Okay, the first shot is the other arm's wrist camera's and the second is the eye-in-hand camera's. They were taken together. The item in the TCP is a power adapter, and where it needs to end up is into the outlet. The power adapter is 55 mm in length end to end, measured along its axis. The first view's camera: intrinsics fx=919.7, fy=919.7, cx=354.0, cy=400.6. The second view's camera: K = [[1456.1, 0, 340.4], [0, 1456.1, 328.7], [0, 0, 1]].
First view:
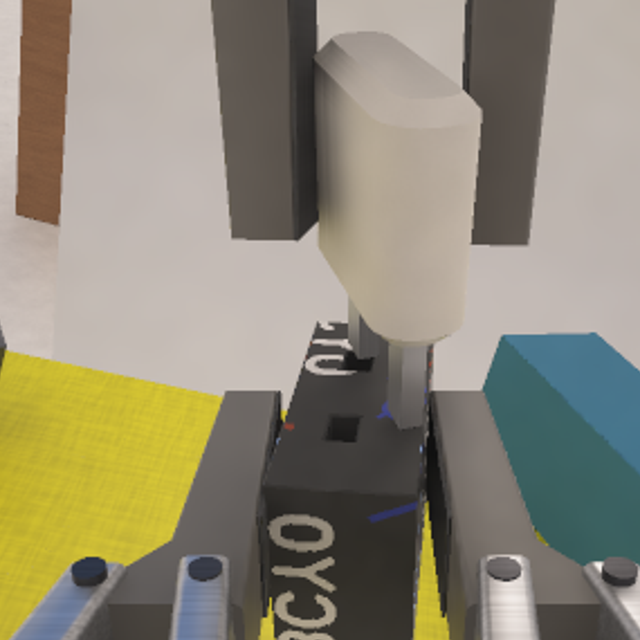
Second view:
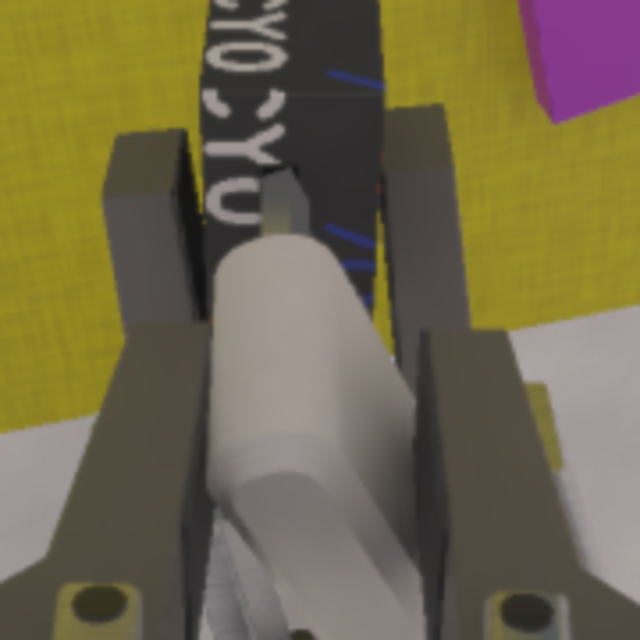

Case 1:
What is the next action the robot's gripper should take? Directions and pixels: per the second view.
Tilt the power adapter's rear end 2° toward the camera, pivoting on its leading end. Turn it 24° clockwise, as seen from its rear end. Move the power adapter 5.4 mm left and 2.2 mm away from the camera. Then guide it straight in.
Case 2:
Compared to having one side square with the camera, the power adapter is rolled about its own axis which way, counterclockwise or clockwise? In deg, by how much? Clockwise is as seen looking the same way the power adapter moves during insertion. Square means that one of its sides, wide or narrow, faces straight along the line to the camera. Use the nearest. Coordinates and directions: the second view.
Counterclockwise, 22°
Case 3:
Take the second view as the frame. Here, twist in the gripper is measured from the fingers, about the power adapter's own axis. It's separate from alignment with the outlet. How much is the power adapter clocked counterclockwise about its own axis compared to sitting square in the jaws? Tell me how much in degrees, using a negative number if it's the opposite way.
24
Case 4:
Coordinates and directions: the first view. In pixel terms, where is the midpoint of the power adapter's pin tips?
(383, 383)
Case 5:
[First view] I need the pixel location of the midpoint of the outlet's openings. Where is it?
(350, 392)
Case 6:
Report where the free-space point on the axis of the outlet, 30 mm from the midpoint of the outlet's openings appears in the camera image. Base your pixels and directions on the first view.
(348, 230)
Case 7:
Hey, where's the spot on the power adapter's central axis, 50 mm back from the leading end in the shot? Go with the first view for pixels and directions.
(390, 96)
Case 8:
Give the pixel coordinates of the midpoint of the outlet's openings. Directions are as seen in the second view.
(279, 256)
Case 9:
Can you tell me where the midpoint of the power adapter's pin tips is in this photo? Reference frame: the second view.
(319, 248)
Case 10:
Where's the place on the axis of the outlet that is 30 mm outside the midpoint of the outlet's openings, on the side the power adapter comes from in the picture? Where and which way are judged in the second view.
(274, 407)
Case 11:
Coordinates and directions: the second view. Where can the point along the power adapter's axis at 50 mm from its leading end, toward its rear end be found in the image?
(328, 537)
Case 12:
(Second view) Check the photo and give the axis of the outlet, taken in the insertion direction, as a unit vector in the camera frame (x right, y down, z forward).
[-0.01, -0.64, 0.77]
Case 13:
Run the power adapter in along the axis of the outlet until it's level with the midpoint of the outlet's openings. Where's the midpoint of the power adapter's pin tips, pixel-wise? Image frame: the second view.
(319, 244)
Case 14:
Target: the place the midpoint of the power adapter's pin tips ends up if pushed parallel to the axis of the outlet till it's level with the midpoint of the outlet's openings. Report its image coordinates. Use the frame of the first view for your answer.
(383, 387)
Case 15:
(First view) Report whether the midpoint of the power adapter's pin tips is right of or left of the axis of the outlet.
Right
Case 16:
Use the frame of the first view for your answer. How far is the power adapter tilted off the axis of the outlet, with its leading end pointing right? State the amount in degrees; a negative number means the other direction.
-1
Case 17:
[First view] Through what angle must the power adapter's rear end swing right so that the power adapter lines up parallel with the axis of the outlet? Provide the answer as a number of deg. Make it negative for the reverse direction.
-1
